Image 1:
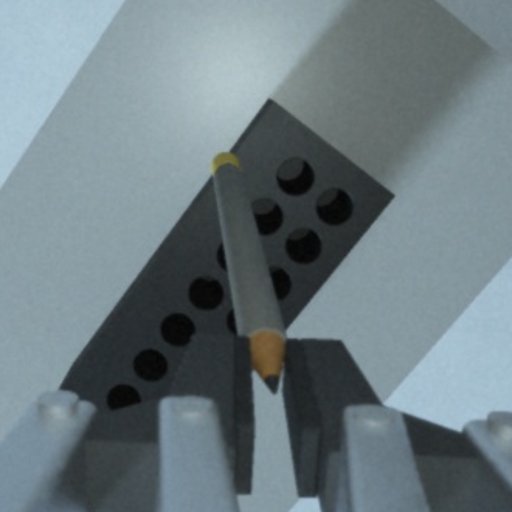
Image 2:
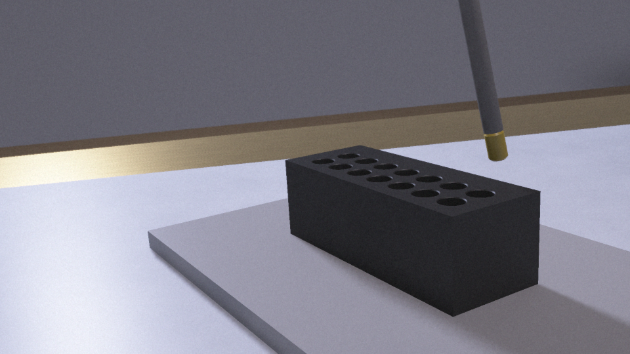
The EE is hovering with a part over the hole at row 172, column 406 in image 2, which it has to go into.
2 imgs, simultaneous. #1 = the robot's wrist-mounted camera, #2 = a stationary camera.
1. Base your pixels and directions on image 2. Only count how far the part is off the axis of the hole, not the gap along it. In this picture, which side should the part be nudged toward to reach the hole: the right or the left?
It should be nudged toward the left.
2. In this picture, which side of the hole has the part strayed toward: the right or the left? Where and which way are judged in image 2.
It has strayed toward the right.
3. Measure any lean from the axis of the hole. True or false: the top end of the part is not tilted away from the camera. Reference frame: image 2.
True
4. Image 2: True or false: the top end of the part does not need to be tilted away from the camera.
False
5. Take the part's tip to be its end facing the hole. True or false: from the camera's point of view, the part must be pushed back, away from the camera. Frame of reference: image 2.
True
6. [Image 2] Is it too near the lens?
Yes
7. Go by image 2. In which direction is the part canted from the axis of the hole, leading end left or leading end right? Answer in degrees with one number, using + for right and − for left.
11
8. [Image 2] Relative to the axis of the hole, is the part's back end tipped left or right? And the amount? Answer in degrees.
left, 11 deg
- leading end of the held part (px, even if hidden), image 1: (225, 164)
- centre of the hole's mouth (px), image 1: (206, 293)
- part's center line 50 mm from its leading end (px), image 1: (238, 227)
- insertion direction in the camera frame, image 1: [0.02, -0.28, 0.96]
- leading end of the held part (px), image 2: (498, 159)
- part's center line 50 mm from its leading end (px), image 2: (475, 36)
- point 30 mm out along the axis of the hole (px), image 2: (404, 104)
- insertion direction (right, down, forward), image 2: [0.06, 0.96, 0.26]
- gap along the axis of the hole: 8.6 mm
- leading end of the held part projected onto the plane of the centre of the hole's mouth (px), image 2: (498, 179)
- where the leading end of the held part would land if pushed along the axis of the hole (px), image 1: (225, 161)
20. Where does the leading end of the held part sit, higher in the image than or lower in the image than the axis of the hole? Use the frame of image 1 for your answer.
higher
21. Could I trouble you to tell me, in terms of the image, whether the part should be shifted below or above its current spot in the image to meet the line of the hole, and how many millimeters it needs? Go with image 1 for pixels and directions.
Below, 39.7 mm
